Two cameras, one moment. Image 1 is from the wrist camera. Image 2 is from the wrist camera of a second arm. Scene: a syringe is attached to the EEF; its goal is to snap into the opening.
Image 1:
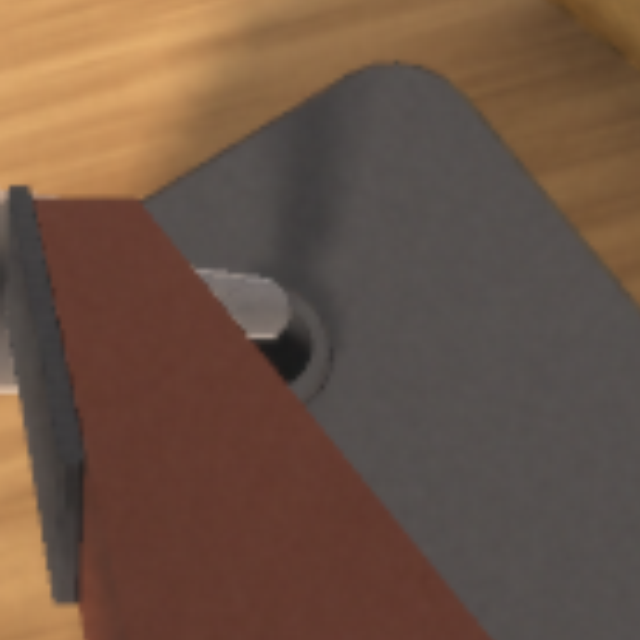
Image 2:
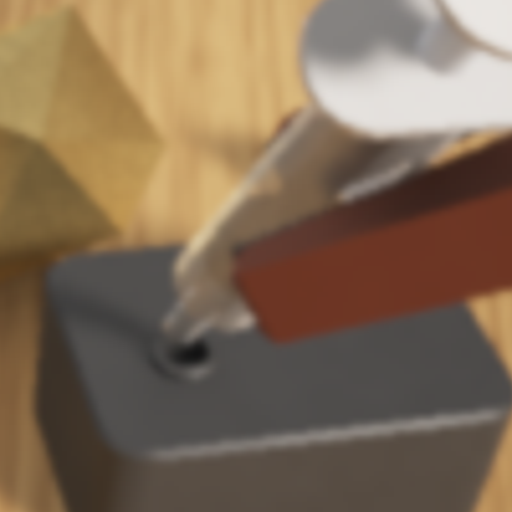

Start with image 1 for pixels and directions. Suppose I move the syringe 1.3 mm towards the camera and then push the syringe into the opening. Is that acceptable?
Not yet. Swing the syringe's top 28.7 degrees right and 16.7 degrees away from the camera, pivoting on its lower end. Then make that move, and guide it straight in.
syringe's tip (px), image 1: (263, 308)
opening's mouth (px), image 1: (266, 342)
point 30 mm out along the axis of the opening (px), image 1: (249, 177)
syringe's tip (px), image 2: (179, 328)
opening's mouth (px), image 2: (185, 350)
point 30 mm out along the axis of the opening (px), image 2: (218, 170)
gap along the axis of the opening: 3.5 mm
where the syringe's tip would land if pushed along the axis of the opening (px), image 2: (175, 347)
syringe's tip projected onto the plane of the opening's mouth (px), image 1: (265, 324)
